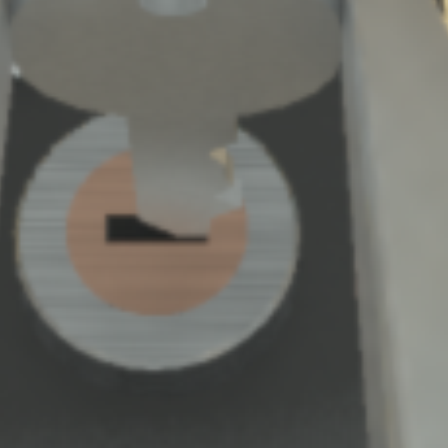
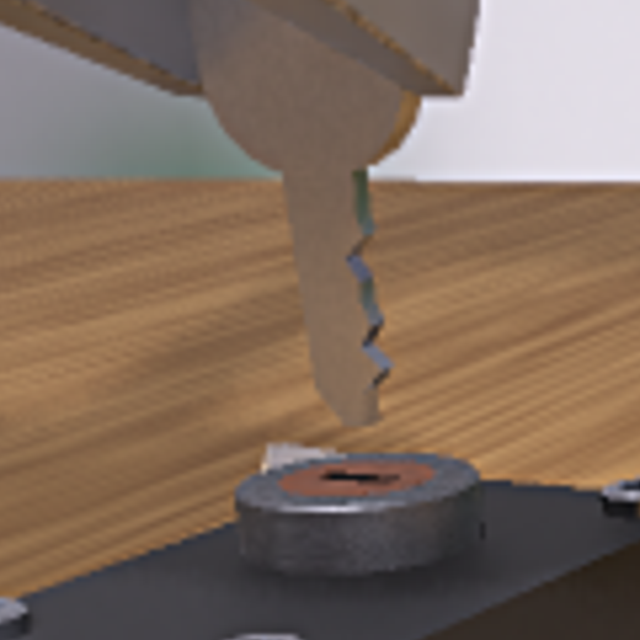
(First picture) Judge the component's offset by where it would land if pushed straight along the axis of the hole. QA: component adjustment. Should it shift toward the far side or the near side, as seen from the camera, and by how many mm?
Far side, 2 mm
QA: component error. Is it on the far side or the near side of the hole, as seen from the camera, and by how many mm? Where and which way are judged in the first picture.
Near side, 2 mm
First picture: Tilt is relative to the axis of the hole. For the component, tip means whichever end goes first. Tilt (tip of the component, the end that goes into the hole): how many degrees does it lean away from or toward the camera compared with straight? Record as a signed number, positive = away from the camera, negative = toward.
3°
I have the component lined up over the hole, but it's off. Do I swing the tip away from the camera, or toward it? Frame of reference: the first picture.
Toward the camera.
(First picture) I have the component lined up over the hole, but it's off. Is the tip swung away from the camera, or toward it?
Away from the camera.
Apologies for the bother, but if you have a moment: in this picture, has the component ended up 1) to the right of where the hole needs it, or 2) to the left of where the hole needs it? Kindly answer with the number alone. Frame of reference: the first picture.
1
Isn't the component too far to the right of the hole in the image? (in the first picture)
Yes
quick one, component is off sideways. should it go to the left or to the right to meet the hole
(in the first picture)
to the left
